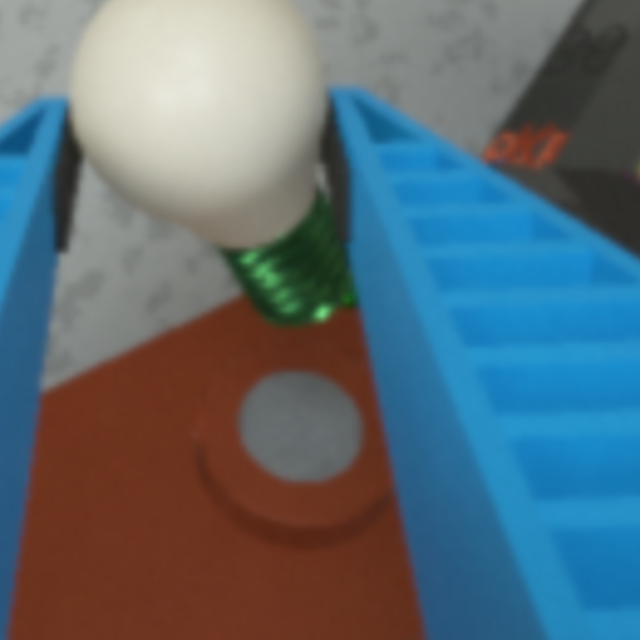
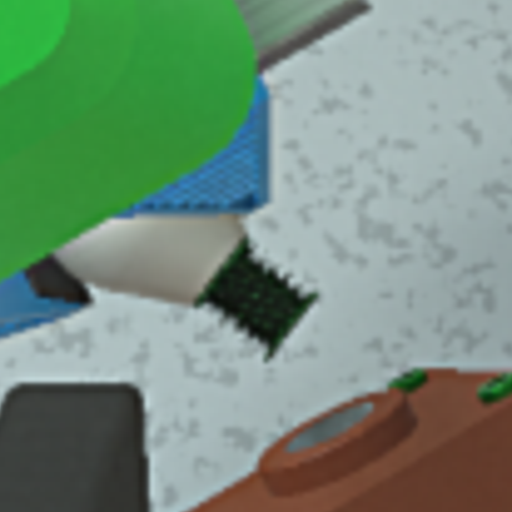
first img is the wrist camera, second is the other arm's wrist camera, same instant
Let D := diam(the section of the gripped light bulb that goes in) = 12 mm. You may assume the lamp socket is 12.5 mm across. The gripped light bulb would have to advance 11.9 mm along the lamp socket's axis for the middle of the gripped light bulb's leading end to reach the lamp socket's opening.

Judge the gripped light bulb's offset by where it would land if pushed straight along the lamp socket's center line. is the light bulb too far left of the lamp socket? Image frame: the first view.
yes
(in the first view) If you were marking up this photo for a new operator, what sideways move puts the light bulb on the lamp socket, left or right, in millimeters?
Right, 1.6 mm
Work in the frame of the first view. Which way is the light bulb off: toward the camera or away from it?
Away from the camera, 7.5 mm.
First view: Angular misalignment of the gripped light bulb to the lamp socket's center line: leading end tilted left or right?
right
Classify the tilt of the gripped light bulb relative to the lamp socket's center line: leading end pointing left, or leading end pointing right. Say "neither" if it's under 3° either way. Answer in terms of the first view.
right
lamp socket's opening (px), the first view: [300, 424]
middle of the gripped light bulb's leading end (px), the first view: [305, 282]
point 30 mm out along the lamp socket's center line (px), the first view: [333, 212]
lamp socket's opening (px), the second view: [329, 427]
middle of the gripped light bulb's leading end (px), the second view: [294, 328]
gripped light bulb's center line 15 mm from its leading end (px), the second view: [200, 256]
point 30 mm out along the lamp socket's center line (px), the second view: [221, 214]
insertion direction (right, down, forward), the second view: [0.43, 0.87, 0.23]
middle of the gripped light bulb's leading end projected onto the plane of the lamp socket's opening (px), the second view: [335, 410]
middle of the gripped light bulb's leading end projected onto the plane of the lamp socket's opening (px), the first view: [294, 359]
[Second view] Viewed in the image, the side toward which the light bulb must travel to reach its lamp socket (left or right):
Left
